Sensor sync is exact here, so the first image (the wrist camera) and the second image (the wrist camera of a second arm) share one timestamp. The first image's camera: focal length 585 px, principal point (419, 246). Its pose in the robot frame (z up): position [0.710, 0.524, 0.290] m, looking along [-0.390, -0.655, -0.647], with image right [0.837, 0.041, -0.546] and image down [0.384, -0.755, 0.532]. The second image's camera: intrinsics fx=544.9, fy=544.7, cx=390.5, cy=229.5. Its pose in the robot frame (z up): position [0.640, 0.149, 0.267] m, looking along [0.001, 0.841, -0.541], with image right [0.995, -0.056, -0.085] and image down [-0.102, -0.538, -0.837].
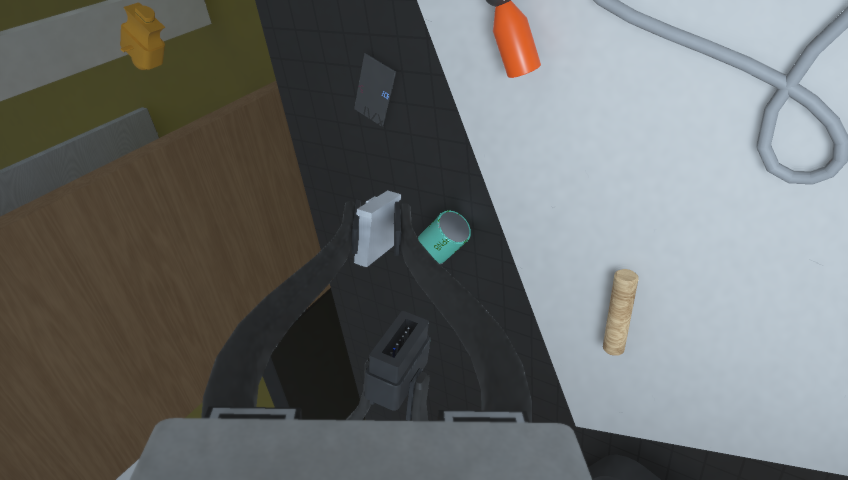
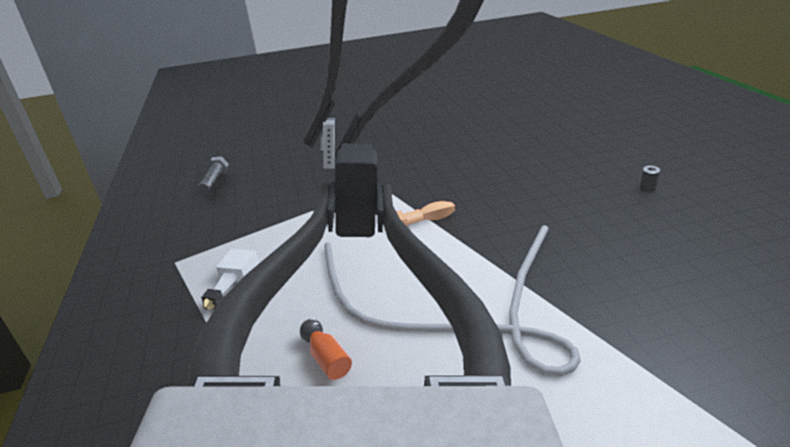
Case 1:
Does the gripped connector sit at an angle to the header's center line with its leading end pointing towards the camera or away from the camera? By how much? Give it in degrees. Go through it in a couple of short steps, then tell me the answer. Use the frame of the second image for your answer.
Leading end at (328, 146)
20 mm back along its center line: (329, 140)
If it were straight, that would be at (330, 132)
The difference has a component of 7.5 px away from the camera
At about 1.92 px/mm, that's 7.5 / 1.92 = 3.9 mm
Its tail end leans asin(3.9 / 20) = 11° that way, so its leading end points towards the camera
So: Towards, 11°

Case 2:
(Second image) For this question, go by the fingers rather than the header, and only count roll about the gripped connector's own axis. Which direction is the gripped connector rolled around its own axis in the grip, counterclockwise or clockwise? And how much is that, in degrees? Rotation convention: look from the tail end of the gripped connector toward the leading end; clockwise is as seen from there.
Clockwise, 27°
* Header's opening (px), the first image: (400, 337)
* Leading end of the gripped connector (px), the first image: (374, 254)
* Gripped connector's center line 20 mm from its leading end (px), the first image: (379, 203)
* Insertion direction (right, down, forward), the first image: [-0.08, 0.79, 0.60]
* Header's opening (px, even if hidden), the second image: (356, 176)
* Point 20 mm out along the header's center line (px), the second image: (356, 158)
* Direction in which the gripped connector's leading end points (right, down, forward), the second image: [0.10, 0.30, -0.95]
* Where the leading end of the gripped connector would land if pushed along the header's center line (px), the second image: (324, 176)
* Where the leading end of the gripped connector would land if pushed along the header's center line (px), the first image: (371, 325)
